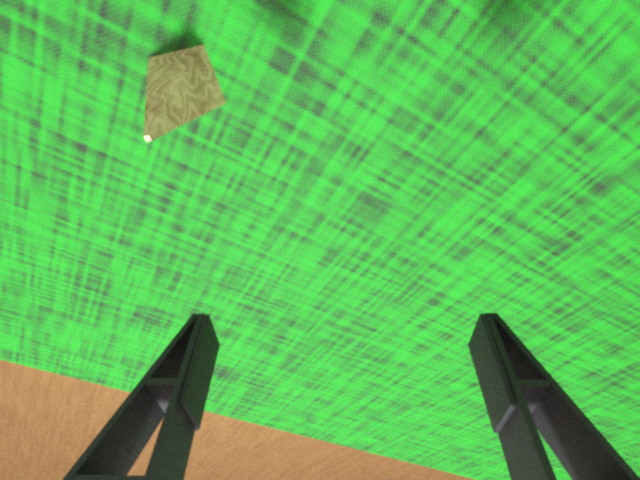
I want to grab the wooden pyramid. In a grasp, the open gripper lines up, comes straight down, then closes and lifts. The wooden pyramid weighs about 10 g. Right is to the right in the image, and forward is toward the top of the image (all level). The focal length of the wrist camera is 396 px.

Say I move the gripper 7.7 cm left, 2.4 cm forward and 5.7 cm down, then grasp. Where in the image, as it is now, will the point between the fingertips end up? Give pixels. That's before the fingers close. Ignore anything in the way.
(128, 152)

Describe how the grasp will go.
The fingers miss it, and close on air.
